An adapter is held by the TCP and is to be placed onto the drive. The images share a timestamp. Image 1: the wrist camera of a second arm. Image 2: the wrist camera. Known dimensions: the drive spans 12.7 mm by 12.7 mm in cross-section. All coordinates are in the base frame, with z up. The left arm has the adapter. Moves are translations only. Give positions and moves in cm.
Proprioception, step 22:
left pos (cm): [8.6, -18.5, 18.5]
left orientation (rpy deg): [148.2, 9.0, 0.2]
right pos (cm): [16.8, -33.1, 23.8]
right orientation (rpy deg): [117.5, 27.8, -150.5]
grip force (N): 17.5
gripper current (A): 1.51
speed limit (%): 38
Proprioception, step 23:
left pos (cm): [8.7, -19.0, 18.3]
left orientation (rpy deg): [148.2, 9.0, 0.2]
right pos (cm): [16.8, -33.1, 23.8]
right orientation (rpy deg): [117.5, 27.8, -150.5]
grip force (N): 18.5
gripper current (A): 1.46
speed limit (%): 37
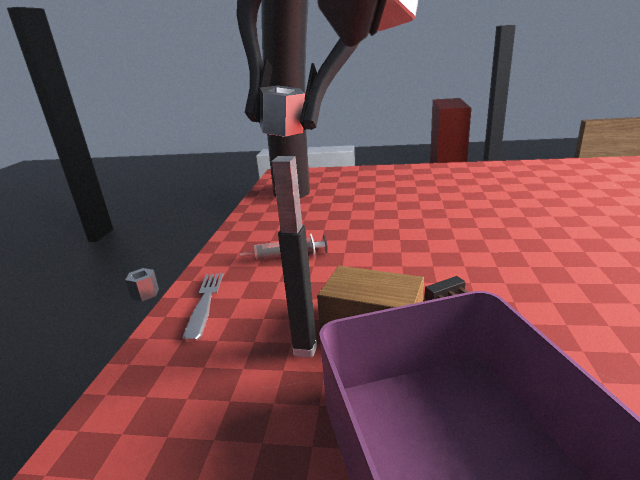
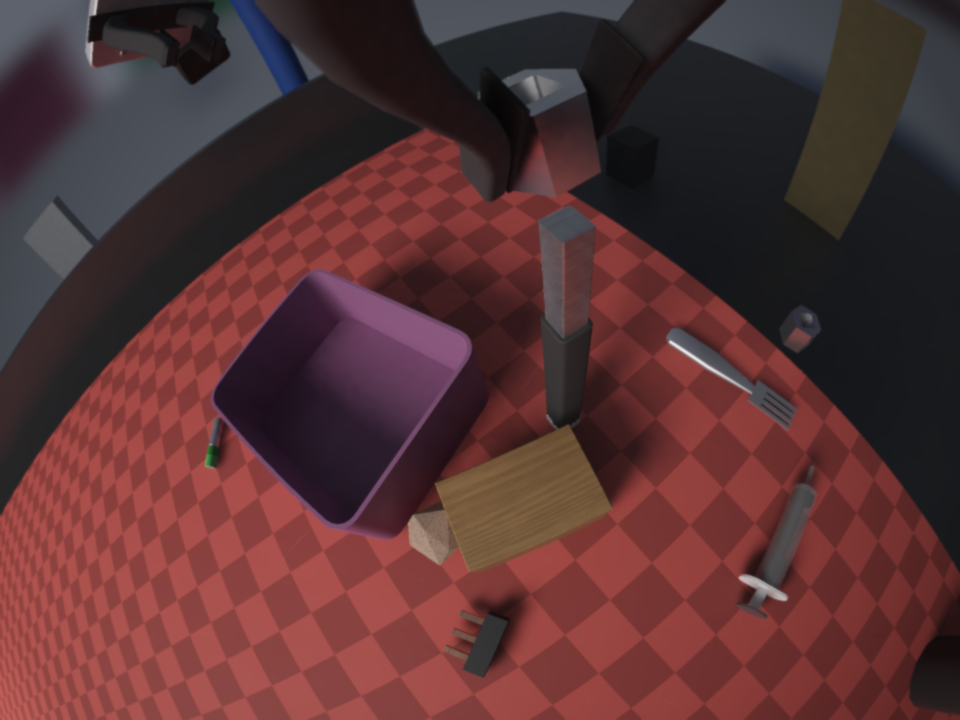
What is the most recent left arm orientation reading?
[148.2, 9.0, 0.2]
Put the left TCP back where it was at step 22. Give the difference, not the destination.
[-0.1, 0.5, 0.2]
